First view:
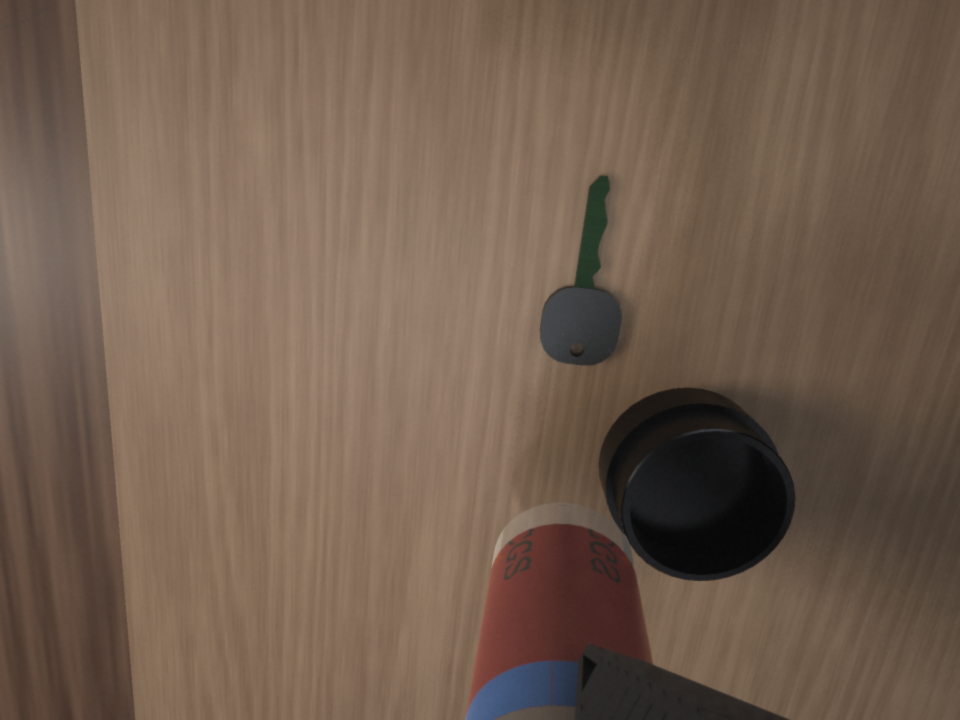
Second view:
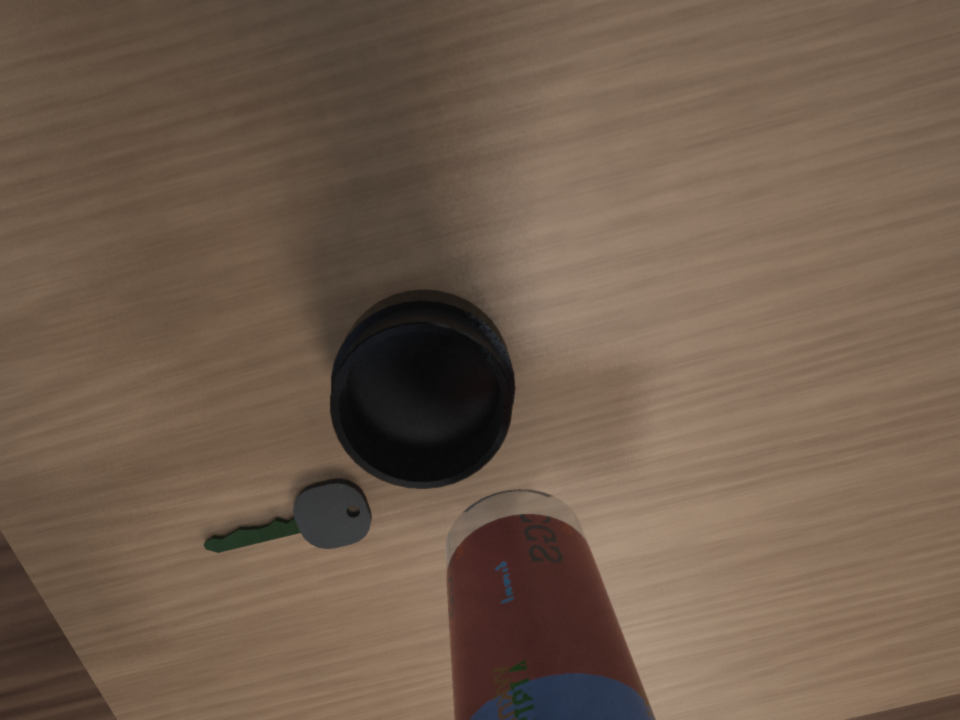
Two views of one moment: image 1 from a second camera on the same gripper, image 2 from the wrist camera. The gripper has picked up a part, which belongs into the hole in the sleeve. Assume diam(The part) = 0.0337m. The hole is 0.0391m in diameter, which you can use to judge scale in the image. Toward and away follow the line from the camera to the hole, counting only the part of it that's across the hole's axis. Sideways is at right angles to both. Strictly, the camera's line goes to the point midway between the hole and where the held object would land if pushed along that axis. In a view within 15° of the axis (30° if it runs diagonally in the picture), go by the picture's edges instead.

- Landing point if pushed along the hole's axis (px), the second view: [510, 521]
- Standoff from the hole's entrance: 8.6 mm
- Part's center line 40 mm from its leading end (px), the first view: [563, 690]
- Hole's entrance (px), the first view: [707, 508]
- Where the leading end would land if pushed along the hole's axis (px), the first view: [559, 539]
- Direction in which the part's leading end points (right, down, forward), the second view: [-0.09, -0.40, 0.91]
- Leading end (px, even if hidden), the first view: [562, 558]
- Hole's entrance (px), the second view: [421, 410]
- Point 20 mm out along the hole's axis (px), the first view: [737, 555]
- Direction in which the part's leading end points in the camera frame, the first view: [0.13, -0.29, 0.95]
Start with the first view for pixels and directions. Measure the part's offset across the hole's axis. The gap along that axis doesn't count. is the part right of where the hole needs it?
no
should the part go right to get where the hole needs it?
yes
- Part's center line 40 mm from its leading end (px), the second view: [545, 688]
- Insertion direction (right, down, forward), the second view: [-0.05, -0.33, 0.94]
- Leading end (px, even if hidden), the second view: [513, 541]
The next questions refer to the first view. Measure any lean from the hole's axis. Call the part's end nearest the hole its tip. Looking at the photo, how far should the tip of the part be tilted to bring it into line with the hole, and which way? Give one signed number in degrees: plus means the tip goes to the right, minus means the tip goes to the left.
-5°
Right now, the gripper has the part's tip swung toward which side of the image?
Right
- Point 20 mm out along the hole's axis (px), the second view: [418, 449]
